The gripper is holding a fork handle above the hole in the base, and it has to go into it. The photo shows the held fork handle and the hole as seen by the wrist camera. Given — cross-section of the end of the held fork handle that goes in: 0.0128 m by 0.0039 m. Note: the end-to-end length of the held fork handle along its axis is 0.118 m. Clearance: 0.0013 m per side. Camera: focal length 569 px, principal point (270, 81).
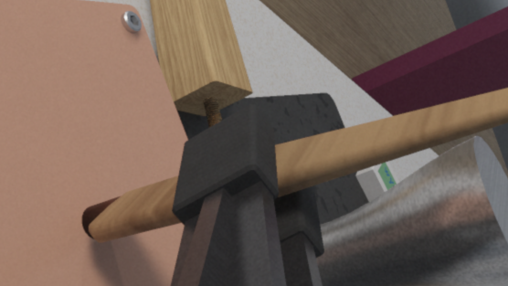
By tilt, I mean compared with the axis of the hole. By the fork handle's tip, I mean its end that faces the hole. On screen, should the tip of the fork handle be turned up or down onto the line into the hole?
down

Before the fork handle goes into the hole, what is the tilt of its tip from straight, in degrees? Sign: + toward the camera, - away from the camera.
-7°

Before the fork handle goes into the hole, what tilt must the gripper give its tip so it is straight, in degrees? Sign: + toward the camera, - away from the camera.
+7°

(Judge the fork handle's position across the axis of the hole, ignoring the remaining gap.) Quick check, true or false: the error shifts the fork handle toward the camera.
True

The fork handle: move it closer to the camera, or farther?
Farther

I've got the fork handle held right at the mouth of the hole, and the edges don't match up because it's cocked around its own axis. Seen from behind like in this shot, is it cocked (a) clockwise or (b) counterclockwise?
b

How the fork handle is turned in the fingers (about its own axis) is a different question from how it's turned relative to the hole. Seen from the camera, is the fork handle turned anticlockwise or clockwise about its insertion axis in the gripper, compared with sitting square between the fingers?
Clockwise
